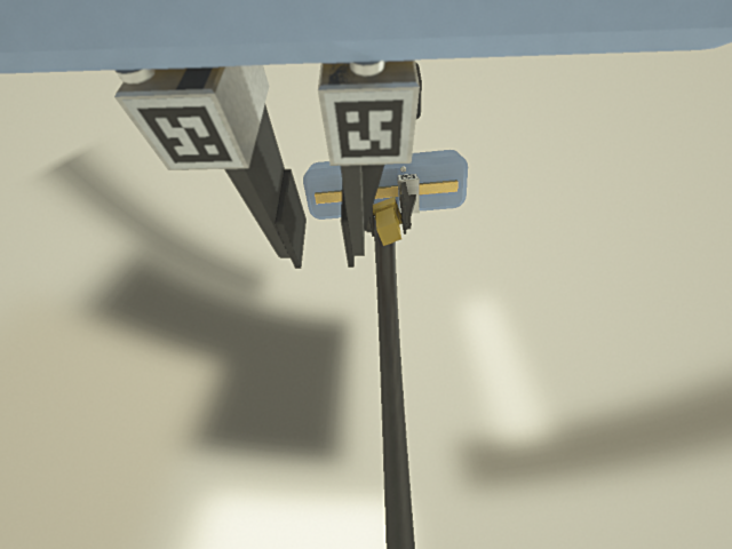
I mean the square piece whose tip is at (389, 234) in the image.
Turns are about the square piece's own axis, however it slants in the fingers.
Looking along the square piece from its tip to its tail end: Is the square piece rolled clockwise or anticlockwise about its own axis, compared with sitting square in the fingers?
Anticlockwise
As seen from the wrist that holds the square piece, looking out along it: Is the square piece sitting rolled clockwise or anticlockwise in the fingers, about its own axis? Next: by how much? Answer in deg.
16° clockwise
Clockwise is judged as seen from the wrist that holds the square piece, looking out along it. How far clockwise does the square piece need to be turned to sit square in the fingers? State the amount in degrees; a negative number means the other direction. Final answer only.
-16
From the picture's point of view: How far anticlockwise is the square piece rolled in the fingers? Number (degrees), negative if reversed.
16
